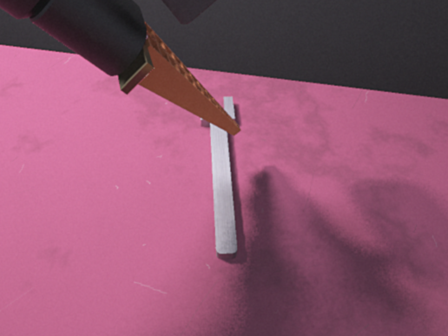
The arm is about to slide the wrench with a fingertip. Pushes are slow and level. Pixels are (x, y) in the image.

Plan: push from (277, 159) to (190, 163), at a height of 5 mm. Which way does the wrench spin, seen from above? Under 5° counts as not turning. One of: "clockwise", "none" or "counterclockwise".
clockwise
